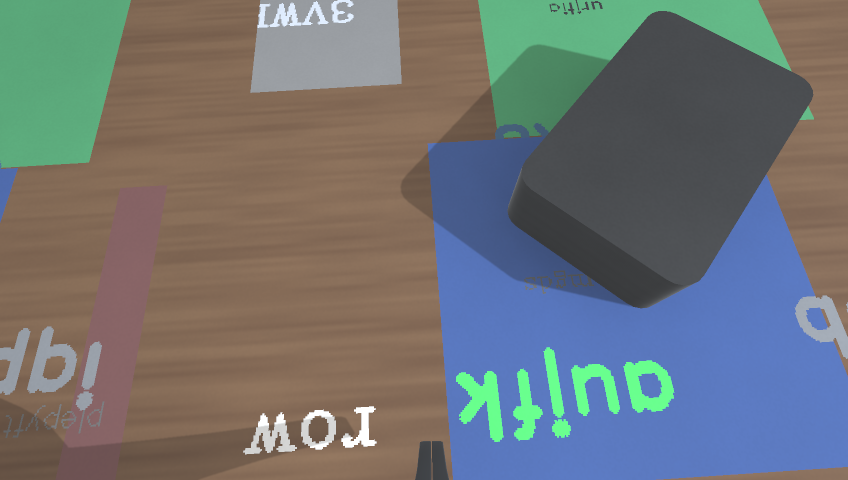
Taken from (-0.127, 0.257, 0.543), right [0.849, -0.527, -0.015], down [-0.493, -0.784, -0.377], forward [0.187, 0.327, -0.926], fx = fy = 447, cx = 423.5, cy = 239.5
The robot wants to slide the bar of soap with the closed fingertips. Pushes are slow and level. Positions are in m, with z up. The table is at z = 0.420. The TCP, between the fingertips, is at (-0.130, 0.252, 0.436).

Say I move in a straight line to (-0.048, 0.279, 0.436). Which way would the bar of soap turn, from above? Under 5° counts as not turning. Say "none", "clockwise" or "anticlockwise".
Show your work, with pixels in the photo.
The push goes from (431, 448) to (632, 180).
In the photo, it goes mostly up.
The center of mass is at (652, 153). Projected to the push's height, it's at (659, 144).
The push's line passes through the center of mass.
Pushing up, through the center of mass, slides it with almost no turn.
Answer: none
